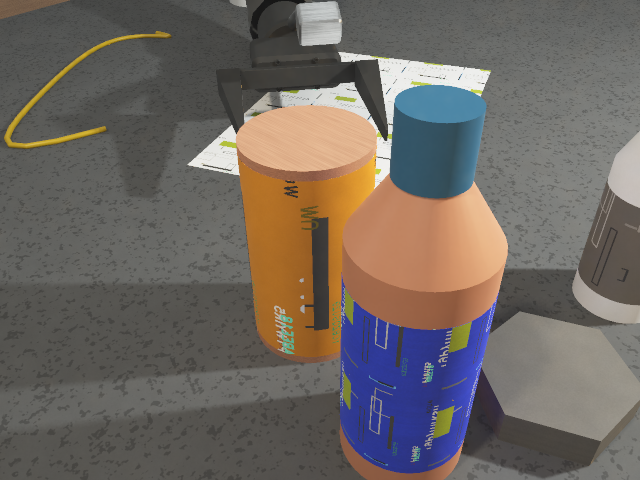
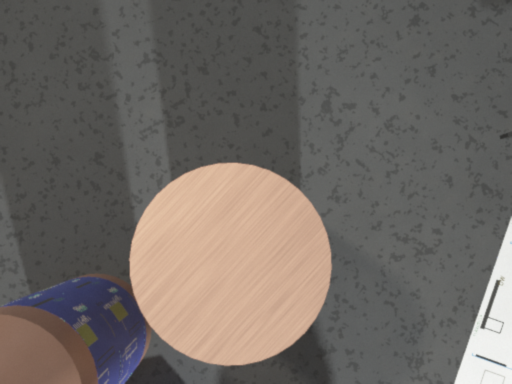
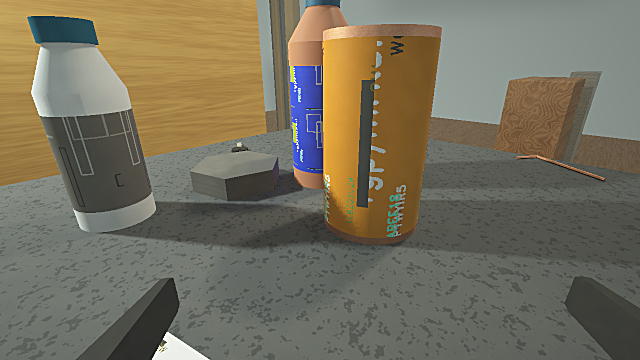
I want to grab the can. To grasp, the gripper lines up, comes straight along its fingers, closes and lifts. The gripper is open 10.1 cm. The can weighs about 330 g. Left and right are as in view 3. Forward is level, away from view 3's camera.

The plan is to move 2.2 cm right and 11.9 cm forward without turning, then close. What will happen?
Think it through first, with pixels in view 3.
Open fingertips: (295, 155) and (454, 154)
Their height above the table: 5.0 cm
Way in: clear.
The fingers overlap it by 2.5 cm from their tips.
Width at the pads: 6.3 cm
Once gripped, the pads press on it about 15° from head-on.
Weight: about 330 g
Center of mass: (374, 136)
The pads can hold that.
Answer: It's held firmly, and lifts cleanly.

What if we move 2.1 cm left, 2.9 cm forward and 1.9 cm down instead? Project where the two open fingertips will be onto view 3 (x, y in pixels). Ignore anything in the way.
(166, 275) and (436, 274)

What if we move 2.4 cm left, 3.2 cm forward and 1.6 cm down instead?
(161, 265) and (426, 264)

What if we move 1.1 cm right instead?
(218, 290) and (611, 289)

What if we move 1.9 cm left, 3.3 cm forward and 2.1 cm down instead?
(177, 272) and (436, 271)

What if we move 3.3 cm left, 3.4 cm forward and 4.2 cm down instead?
(154, 312) and (394, 311)

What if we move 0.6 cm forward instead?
(186, 275) and (552, 274)

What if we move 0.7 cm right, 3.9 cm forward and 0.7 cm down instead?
(244, 232) and (502, 231)
